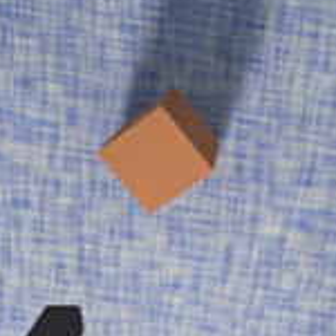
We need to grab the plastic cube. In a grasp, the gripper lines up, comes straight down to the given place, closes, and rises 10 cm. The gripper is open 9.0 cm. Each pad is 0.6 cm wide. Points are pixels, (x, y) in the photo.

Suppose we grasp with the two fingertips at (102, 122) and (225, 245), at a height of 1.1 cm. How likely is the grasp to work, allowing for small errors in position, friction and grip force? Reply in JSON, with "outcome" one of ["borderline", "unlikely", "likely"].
{"outcome": "borderline"}
